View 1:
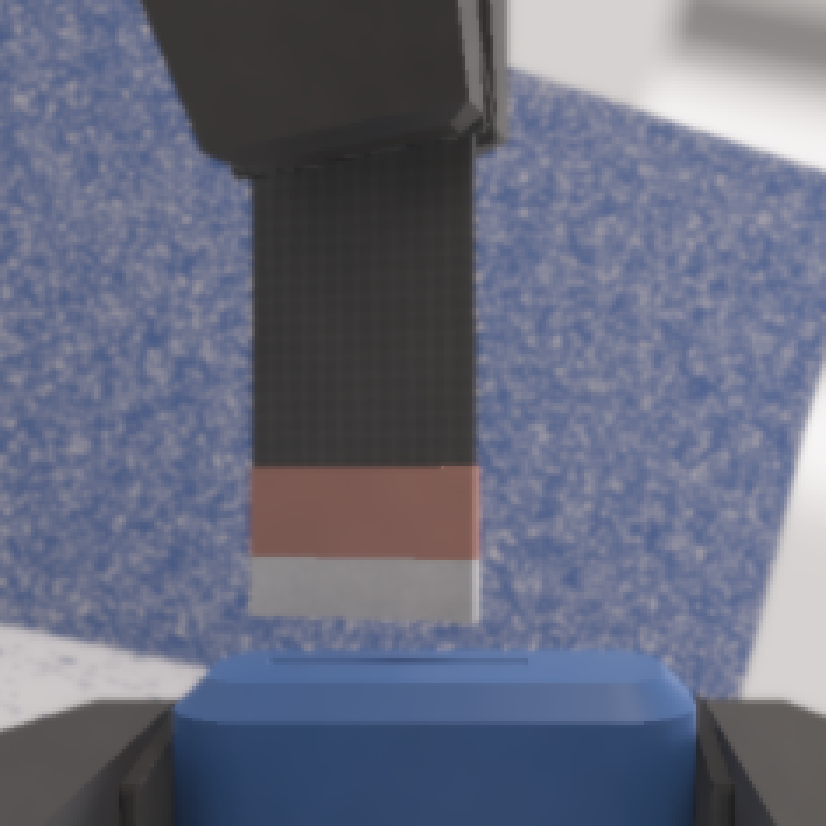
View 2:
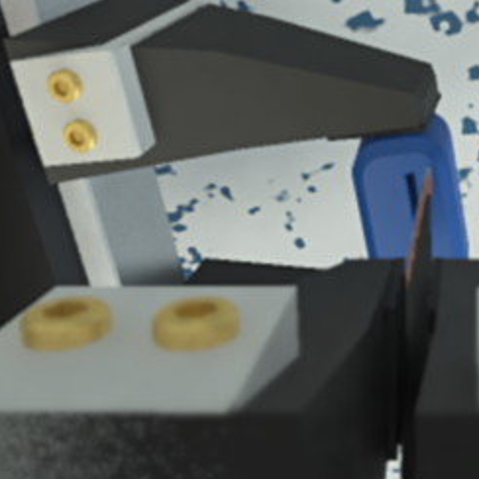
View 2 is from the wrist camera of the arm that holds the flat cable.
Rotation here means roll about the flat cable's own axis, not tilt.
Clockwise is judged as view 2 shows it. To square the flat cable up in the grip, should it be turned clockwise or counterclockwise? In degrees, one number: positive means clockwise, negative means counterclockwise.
-12
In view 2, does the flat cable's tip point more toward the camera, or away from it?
away
